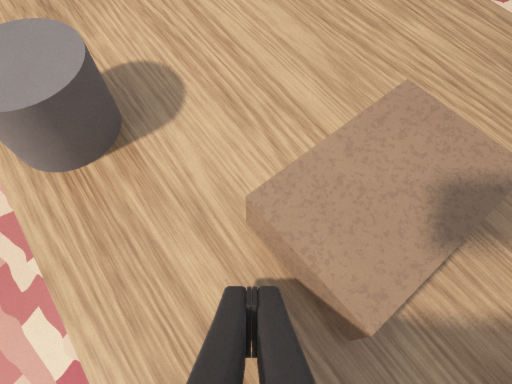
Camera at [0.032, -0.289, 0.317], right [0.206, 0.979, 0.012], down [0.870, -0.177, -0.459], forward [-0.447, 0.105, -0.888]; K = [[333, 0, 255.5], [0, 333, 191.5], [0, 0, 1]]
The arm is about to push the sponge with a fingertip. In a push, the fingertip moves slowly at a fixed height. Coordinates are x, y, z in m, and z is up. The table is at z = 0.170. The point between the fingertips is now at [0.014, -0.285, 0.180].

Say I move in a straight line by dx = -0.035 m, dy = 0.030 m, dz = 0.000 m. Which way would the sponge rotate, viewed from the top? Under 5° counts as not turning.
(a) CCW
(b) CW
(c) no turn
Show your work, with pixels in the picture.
The push goes from [251, 310] to [301, 215].
In the picture, it goes mostly up.
The center of mass is at [381, 197]. Projected to the push's height, it's at [378, 201].
The push's line passes left of the center of mass.
Pushing up, left of the center of mass, turns it clockwise.
Answer: b
